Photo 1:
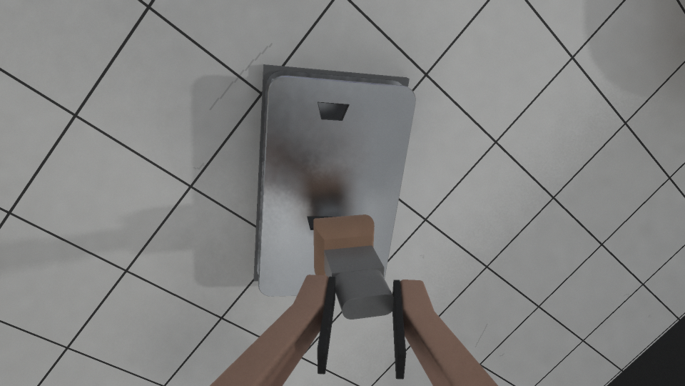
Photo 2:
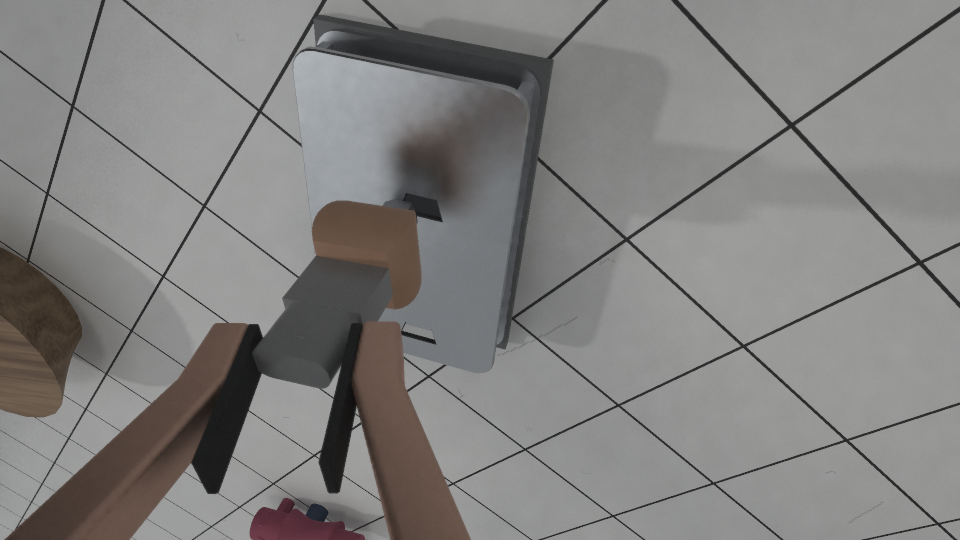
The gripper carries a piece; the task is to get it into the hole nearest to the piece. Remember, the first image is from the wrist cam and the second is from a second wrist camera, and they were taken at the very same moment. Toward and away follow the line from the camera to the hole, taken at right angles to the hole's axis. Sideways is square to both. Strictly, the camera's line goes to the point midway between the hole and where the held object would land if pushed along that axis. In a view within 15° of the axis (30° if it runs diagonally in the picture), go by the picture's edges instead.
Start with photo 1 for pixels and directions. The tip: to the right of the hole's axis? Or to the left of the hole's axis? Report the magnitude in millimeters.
right, 5 mm

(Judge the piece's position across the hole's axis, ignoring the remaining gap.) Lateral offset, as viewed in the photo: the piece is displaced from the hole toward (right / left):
Right

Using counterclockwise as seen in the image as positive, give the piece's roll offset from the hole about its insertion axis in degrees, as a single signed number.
5.9

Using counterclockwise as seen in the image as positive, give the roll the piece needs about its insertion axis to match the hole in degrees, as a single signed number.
-5.9

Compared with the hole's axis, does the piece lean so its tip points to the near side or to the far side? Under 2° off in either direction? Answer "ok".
ok
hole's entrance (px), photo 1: (320, 223)
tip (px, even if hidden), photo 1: (332, 221)
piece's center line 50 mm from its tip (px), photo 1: (359, 284)
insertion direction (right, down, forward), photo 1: [-0.21, -0.39, 0.90]
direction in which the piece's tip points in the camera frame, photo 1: [-0.21, -0.39, 0.90]
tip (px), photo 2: (402, 206)
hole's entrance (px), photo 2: (420, 206)
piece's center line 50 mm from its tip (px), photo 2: (318, 327)
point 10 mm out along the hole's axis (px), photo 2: (407, 227)
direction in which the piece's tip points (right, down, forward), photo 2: [0.28, -0.62, 0.74]
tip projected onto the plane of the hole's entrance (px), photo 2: (402, 206)
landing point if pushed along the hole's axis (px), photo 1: (332, 221)
